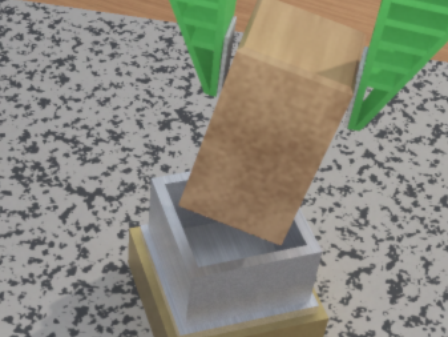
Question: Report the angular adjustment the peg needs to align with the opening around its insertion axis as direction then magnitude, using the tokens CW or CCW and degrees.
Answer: CCW 33
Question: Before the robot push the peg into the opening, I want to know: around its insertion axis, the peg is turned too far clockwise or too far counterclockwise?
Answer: Too far clockwise
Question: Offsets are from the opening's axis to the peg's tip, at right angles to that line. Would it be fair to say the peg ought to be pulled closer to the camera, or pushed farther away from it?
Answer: pushed
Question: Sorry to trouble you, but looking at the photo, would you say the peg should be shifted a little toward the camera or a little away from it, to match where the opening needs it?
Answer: away
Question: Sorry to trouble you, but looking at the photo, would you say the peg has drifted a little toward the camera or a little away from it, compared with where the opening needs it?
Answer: toward
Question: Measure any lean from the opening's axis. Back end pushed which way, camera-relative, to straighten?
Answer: Toward the camera.
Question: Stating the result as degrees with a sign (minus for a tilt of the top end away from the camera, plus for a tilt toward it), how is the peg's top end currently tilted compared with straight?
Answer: -7°
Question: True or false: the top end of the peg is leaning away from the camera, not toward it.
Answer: True
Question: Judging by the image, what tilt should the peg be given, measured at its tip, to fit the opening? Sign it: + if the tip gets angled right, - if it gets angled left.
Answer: 11°
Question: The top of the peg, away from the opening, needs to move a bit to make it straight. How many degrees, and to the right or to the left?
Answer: 11° to the left
